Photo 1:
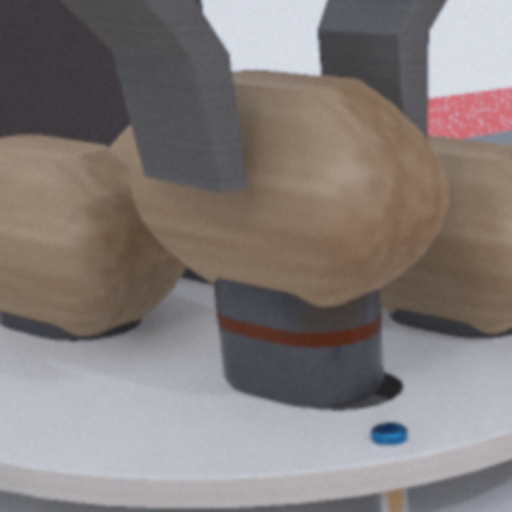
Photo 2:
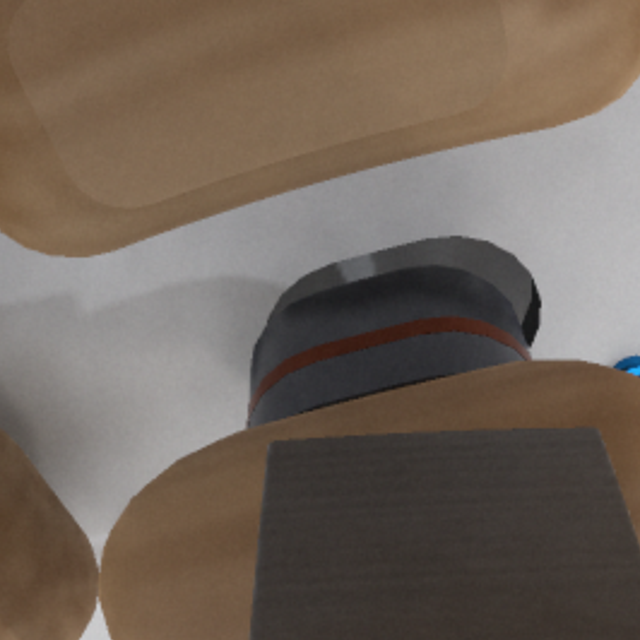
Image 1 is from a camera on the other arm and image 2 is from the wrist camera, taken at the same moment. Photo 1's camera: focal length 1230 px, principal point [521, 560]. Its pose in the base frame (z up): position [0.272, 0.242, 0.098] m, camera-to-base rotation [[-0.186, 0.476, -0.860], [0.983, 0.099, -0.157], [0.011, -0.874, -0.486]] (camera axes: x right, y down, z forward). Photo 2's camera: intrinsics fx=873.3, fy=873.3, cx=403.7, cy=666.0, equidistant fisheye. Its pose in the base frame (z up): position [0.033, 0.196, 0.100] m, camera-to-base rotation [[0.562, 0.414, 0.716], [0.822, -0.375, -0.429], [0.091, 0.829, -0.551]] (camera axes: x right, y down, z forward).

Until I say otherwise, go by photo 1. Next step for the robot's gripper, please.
Move the gripped component 3 mm to the right. Then slide it straight in.
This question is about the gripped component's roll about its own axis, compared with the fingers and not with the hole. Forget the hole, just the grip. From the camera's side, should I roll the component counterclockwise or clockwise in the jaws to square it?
clockwise
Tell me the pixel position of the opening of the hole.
[322, 382]
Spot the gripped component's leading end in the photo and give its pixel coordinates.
[303, 382]
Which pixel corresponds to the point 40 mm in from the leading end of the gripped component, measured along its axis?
[284, 141]
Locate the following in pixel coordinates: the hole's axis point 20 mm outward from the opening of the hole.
[313, 268]
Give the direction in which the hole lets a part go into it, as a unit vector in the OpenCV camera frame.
[-0.01, 0.87, 0.49]
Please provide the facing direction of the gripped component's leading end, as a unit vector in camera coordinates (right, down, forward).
[-0.01, 0.87, 0.49]
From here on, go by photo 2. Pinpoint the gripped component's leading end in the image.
[385, 350]
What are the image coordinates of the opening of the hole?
[403, 330]
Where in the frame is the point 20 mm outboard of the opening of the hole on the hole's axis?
[423, 454]
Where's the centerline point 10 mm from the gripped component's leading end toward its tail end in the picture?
[392, 407]
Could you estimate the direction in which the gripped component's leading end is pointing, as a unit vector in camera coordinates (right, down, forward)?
[-0.09, -0.83, 0.55]
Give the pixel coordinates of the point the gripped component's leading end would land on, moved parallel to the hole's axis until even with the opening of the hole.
[385, 349]
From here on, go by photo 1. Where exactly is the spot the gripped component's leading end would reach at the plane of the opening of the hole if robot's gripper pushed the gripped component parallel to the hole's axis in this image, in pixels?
[303, 383]
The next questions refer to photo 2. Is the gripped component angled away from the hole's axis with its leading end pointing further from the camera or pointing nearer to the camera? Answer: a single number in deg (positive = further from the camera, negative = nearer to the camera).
0
